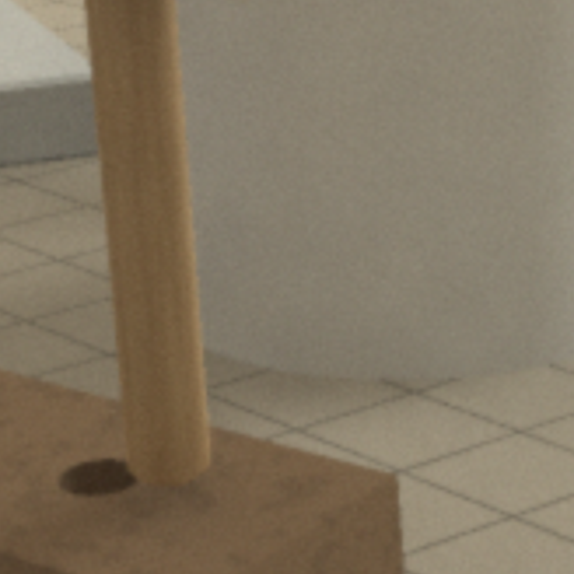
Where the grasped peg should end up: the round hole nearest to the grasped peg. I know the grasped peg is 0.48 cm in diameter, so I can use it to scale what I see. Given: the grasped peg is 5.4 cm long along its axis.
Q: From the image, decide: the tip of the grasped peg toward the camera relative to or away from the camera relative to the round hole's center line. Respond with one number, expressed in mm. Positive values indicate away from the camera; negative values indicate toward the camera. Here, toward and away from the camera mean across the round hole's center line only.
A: -3
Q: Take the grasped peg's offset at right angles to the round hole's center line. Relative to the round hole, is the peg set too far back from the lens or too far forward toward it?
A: Too far forward toward the lens, 3 mm.
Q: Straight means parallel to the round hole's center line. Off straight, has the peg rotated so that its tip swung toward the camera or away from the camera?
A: Away from the camera
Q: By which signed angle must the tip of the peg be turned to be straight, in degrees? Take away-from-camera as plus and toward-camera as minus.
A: -7°
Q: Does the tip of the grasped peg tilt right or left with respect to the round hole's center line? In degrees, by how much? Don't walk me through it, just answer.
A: left, 1 degree
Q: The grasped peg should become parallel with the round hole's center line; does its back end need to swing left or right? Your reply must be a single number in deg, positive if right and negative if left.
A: -1
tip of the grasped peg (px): [169, 468]
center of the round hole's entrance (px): [99, 477]
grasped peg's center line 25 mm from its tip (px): [136, 74]
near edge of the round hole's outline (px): [101, 495]
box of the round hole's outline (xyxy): [57, 459, 141, 496]
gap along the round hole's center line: 2 mm
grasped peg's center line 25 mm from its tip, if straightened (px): [125, 53]
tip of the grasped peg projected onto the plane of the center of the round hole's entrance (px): [172, 492]
